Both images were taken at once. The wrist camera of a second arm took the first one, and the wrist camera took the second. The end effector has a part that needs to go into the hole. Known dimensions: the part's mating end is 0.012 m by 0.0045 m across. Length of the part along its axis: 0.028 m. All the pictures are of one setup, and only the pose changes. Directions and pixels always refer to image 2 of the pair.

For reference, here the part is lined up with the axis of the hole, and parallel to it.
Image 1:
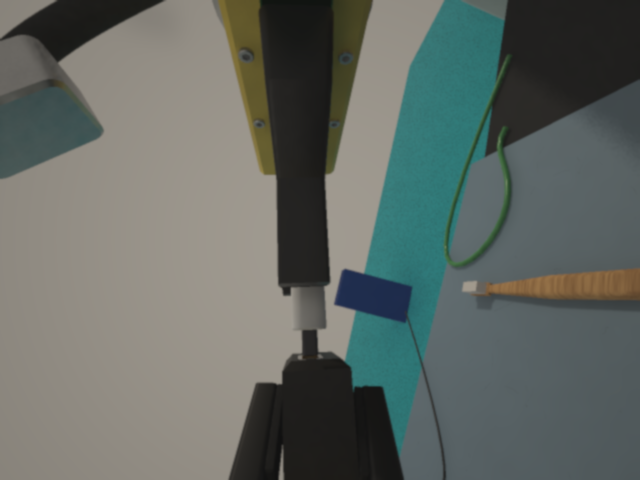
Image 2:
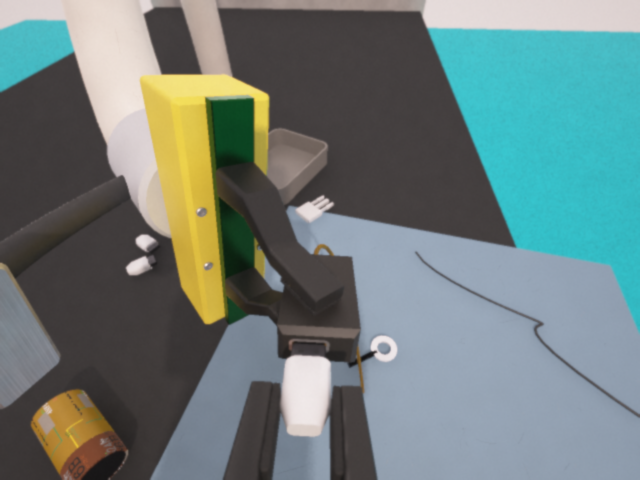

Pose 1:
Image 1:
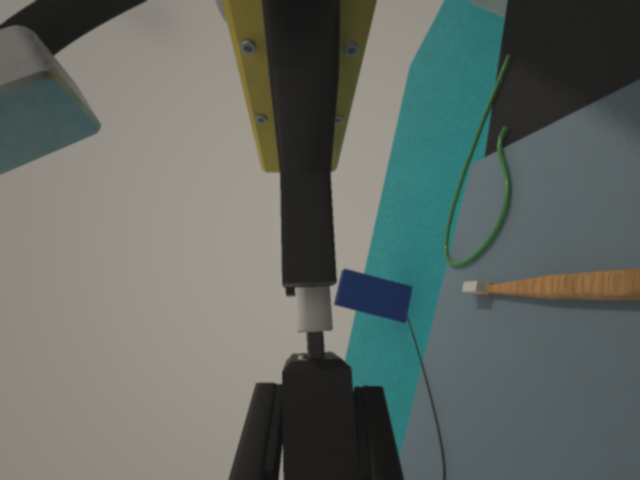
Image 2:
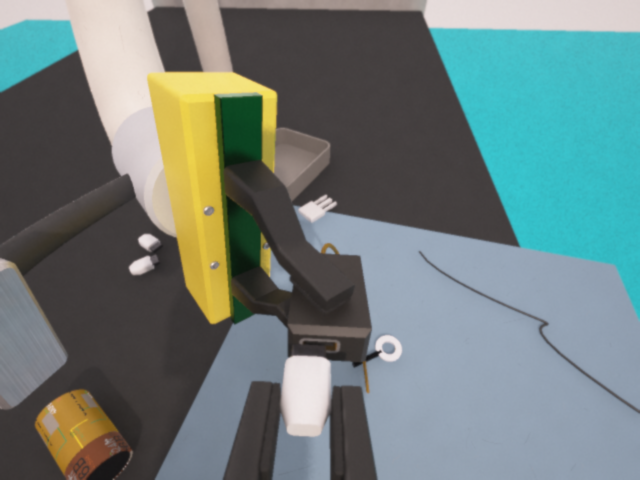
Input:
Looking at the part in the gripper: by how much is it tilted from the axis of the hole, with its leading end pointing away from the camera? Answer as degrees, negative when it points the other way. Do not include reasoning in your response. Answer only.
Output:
1
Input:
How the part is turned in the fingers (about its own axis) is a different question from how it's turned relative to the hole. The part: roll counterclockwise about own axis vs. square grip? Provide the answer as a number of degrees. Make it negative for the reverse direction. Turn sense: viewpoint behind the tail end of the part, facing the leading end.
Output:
0
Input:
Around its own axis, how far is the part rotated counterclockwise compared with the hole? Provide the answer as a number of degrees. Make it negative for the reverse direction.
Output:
0
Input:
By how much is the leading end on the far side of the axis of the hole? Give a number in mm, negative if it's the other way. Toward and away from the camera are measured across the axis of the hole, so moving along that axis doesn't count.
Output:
1.4
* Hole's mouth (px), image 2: (319, 345)
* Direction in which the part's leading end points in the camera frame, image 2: [0.02, -0.52, 0.85]
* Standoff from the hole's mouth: 0.2 mm

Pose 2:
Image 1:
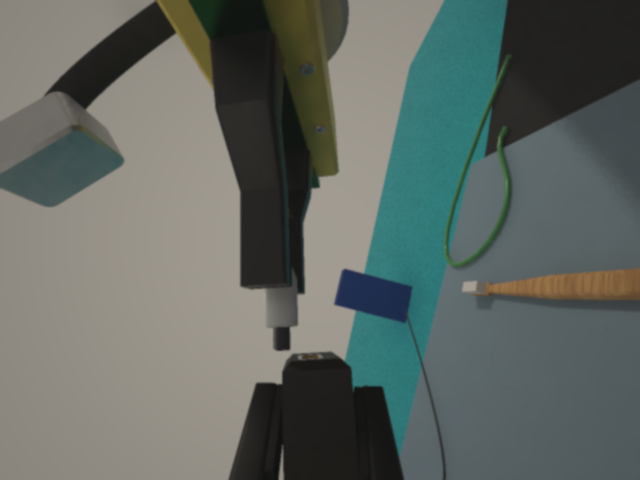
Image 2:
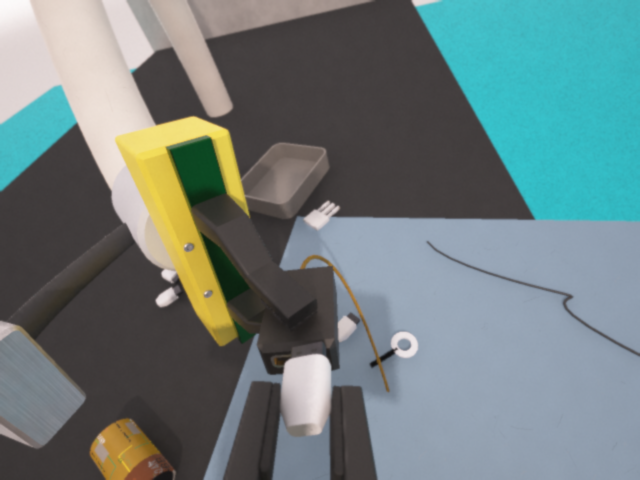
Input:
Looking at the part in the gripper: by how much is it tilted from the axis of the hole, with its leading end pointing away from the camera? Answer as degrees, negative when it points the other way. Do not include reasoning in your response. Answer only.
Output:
0
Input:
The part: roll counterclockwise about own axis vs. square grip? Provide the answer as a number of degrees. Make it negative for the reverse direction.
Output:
21
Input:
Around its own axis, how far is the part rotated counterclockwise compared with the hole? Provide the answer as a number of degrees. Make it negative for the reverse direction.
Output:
10
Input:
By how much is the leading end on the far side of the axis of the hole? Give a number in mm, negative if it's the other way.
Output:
-10.6
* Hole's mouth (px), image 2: (290, 360)
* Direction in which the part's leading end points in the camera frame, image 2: [0.02, -0.53, 0.84]
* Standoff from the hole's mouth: 1.9 mm

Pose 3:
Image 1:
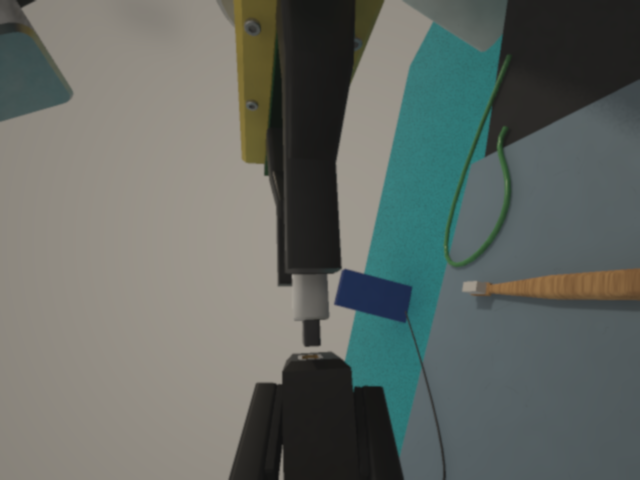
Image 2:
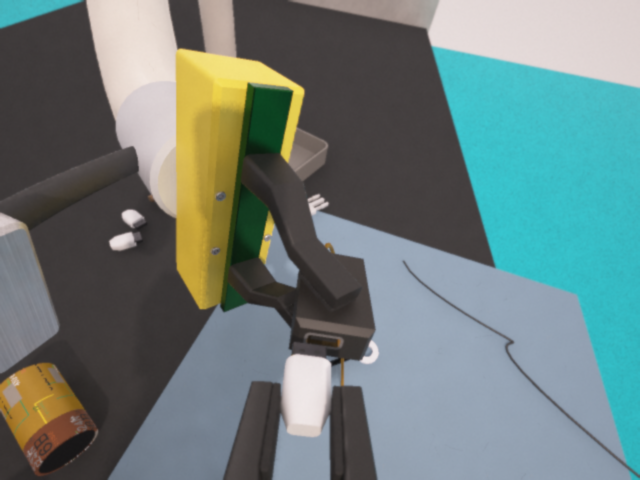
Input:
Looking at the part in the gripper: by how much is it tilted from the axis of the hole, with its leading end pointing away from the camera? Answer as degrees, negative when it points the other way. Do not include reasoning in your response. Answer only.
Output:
0
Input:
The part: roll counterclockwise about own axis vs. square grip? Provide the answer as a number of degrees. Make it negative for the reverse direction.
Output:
-7
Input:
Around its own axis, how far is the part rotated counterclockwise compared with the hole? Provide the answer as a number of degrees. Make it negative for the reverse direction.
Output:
2
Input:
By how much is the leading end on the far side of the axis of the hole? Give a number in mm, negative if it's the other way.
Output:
-0.5
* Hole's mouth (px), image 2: (323, 341)
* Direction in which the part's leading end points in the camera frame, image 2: [0.02, -0.54, 0.84]
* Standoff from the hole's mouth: 3.4 mm
